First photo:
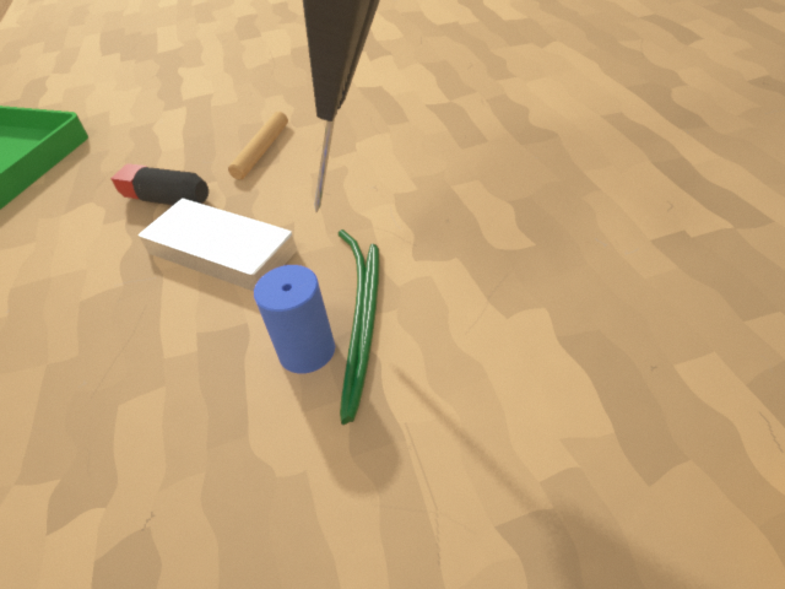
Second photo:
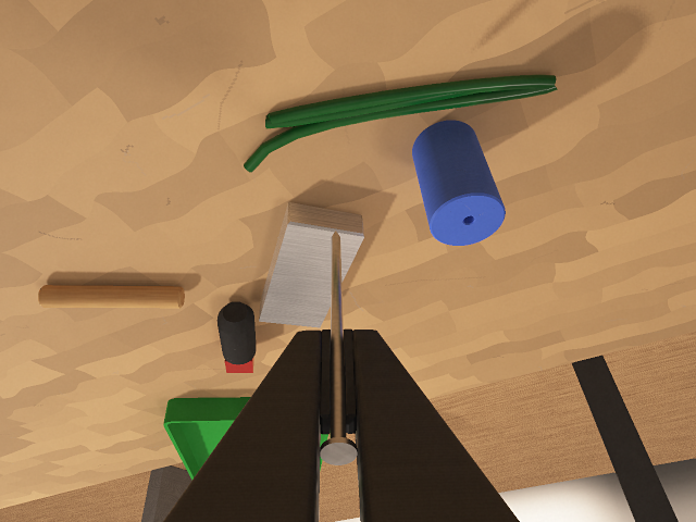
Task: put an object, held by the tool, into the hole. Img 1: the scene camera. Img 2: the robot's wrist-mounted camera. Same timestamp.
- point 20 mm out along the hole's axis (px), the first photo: [273, 245]
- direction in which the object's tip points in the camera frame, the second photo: [-0.03, -0.54, 0.84]
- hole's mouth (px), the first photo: [287, 287]
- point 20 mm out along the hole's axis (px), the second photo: [485, 271]

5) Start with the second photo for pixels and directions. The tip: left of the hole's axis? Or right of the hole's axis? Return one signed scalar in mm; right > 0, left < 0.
-40.4

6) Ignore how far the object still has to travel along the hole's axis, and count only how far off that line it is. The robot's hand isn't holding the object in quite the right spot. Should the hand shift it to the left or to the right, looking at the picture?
It should shift it to the right.
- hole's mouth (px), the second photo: [469, 220]
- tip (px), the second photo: [335, 231]
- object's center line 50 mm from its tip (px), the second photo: [337, 346]
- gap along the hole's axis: 1.1 mm
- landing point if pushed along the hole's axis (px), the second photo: [335, 228]

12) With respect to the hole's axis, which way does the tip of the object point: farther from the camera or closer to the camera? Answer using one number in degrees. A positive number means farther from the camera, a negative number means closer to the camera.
18

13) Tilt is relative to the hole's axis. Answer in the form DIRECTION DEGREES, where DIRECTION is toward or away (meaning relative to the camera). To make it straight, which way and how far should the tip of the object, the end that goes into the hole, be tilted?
toward 18
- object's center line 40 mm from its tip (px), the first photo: [329, 127]
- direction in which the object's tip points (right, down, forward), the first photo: [-0.22, 0.67, 0.71]
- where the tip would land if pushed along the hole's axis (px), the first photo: [316, 214]
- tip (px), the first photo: [316, 212]

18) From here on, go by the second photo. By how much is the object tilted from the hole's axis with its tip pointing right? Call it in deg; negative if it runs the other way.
-2

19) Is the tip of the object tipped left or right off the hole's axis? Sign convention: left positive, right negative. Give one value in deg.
2

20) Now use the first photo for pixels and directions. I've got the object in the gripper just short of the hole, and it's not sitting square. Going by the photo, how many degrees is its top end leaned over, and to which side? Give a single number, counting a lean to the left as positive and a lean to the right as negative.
-17°

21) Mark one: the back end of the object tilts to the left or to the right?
right
